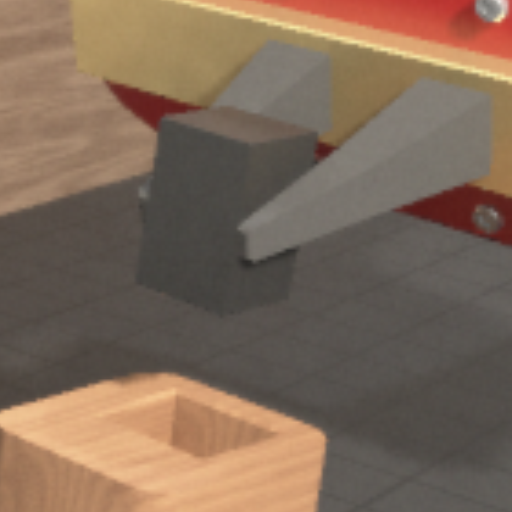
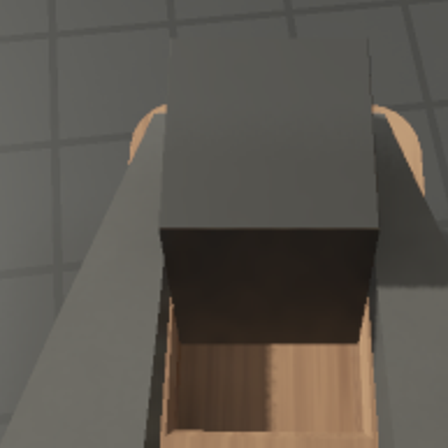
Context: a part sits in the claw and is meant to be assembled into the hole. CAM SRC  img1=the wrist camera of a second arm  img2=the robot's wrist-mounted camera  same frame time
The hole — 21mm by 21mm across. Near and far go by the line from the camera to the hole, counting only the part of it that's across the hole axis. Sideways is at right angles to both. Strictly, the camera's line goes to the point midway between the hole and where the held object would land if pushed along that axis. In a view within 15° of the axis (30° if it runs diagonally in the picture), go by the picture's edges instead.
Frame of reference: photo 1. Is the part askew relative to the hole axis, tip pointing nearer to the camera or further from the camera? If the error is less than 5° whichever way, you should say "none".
none
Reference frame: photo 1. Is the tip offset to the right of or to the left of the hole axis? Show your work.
Tip at (211, 291), hole at (189, 421)
Gap along the axis ≈ 23.1 mm
Pushed straight in, it lands at (193, 423)
Its miss has a component of 4.9 px to the right
Scale that way ≈ 6.39 px/mm
Offset = 4.9 / 6.39 = 0.8 mm
Final answer: Right
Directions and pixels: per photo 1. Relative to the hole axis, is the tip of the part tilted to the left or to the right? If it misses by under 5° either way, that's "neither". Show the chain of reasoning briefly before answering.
Tip at (211, 291)
20 mm back along its center line: (230, 173)
If it were straight, that would be at (226, 172)
The difference has a component of 4.1 px to the right
At about 6.65 px/mm, that's 4.1 / 6.65 = 0.6 mm
Its top leans asin(0.6 / 20) = 2° that way, so its tip points to the left
Final answer: neither
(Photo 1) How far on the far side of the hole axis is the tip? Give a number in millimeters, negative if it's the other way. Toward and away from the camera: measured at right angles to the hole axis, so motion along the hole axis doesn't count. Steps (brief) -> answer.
Photo 1: tip at (211, 291), hole at (189, 421)
Photo 2: tip at (269, 258), hole at (269, 332)
Let g be the gap along the axis, d the offset away from photo 1's camera, and s the offset to the right in photo 1
s ≈ 0.8 mm
In photo 1 it looks 21.5 mm out along the axis: 0.93 g + 0.36 d = 21.5
In photo 2 it looks 6.9 mm out along the axis: 0.31 g - 0.72 d - 0.62 s = 6.9
Solving: g = 23.2 mm, d = -0.3 mm
Final answer: -0.3
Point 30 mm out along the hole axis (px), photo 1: (211, 249)
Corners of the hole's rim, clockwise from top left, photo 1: (96, 413), (176, 389), (282, 430), (202, 457)
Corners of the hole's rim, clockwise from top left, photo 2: (182, 243), (356, 245), (364, 430), (173, 428)
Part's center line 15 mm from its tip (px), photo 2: (269, 195)
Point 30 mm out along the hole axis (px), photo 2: (280, 229)
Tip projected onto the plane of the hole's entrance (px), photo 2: (262, 333)
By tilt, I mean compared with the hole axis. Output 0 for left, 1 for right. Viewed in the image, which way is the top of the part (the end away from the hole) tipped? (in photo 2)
0
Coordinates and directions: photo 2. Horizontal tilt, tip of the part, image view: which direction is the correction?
Left
